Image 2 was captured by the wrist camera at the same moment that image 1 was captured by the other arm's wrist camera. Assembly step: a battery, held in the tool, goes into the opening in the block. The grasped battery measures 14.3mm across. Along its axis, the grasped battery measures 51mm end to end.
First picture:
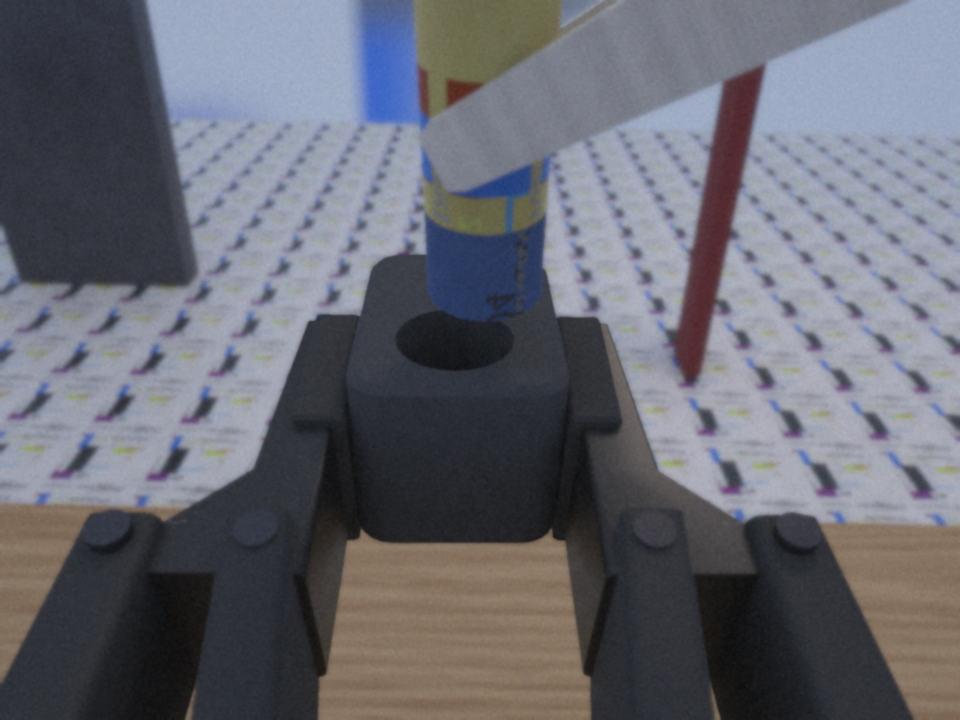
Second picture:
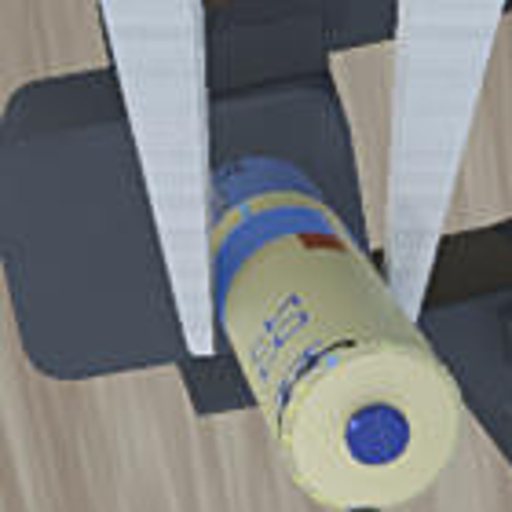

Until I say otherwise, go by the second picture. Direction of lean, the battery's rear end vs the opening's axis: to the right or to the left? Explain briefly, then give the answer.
Tip at [254, 223]
50 mm back along its center line: [375, 431]
If it were straight, that would be at [286, 437]
The difference has a component of 88.7 px to the right
At about 13.22 px/mm, that's 88.7 / 13.22 = 6.7 mm
Its rear end leans asin(6.7 / 50) = 8° that way, so its tip points to the left
So: right
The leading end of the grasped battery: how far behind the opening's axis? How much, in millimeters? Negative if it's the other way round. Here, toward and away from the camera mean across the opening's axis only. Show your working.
The second picture: tip at [254, 223], opening at [254, 233]
The first picture: tip at [484, 289], opening at [454, 338]
Let g be the gap along the axis, d the offset away from the second picture's camera, and s the offset to the right in the second picture
s ≈ 0.1 mm
In the second picture it looks -1.1 mm out along the axis: 0.33 g + 0.94 d = -1.1
In the first picture it looks 6.2 mm out along the axis: 0.86 g + 0.02 d - 0.52 s = 6.2
Solving: g = 7.4 mm, d = -3.8 mm
So: -3.8
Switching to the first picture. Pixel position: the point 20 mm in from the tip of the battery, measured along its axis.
[486, 137]
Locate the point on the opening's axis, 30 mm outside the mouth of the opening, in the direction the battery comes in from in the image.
[456, 103]
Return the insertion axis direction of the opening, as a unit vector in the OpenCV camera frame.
[-0.02, 0.84, 0.54]
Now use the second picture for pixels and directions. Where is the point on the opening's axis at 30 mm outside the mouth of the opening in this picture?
[271, 343]
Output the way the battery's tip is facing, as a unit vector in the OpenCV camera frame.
[-0.19, -0.36, 0.91]
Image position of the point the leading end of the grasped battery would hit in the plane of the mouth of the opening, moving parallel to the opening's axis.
[251, 200]
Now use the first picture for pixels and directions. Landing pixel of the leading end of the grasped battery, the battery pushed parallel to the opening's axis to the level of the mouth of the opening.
[482, 339]
